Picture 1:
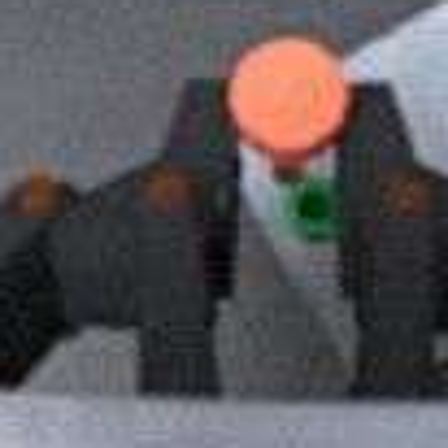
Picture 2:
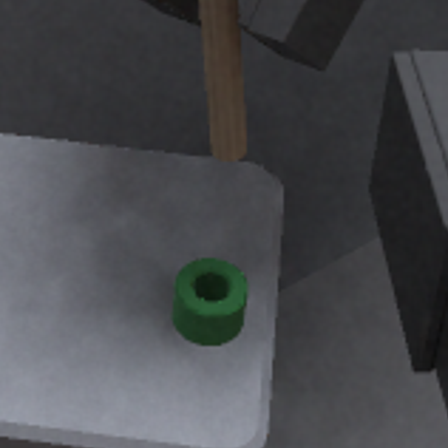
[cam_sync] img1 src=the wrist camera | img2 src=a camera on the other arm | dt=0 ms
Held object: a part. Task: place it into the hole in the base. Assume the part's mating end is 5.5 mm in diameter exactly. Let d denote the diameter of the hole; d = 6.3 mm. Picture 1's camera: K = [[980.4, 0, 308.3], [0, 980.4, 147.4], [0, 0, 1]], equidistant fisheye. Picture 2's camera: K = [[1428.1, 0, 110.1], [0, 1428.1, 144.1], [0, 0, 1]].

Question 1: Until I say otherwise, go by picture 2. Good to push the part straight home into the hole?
No. Swing the part's back end 8.2 degrees right and 3.2 degrees closer to the camera, pivoting on its tip. Then guide it straight in.
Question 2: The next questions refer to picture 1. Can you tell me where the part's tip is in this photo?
(288, 170)
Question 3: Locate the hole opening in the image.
(313, 205)
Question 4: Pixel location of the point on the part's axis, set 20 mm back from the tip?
(288, 139)
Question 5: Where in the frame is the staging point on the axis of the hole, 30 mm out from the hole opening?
(291, 175)
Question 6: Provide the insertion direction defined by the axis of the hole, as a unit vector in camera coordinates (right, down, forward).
[0.13, 0.23, 0.97]
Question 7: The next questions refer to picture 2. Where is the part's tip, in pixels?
(229, 149)
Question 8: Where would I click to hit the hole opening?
(211, 285)
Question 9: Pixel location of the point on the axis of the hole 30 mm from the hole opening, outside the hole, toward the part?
(227, 166)
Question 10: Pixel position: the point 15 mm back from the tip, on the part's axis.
(223, 73)
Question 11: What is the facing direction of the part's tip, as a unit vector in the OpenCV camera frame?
[0.11, 0.73, 0.67]
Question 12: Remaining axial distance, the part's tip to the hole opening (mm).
33.9 mm
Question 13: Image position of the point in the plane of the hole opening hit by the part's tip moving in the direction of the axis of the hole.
(211, 285)
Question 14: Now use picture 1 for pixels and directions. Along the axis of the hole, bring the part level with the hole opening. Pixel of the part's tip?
(313, 205)
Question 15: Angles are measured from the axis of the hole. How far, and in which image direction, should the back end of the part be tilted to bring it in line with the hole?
8.7° to the left
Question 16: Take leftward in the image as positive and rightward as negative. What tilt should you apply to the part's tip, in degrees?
-8.7°
